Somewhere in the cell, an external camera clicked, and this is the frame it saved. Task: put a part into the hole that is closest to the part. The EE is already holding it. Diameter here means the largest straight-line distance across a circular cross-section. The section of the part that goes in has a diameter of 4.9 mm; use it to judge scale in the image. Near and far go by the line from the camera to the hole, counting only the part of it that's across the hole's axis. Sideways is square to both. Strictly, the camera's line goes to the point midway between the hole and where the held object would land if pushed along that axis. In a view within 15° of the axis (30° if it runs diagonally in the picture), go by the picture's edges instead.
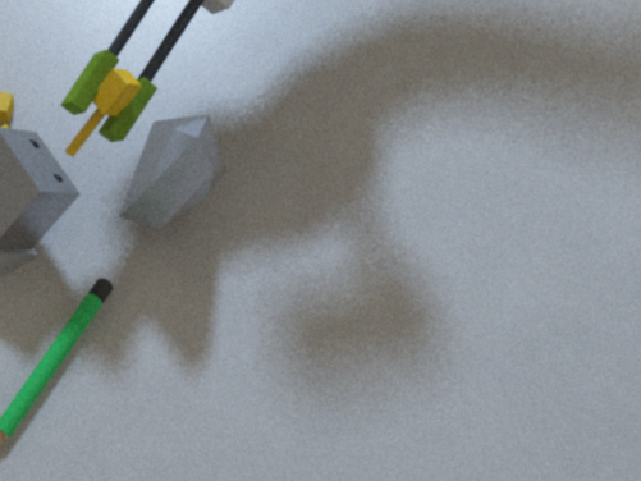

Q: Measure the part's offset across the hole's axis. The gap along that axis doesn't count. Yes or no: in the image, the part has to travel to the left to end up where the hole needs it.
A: No

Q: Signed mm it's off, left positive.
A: 3.5 mm

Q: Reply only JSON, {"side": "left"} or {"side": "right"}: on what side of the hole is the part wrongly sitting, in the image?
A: {"side": "left"}

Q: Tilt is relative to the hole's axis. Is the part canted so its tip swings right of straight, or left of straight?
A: Right

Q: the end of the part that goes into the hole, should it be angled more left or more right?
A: left

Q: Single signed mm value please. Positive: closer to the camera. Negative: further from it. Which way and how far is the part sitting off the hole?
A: 3.6

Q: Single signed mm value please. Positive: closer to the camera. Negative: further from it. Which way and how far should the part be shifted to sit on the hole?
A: -3.6

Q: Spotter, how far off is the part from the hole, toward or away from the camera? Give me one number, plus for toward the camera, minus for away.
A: +3.6 mm
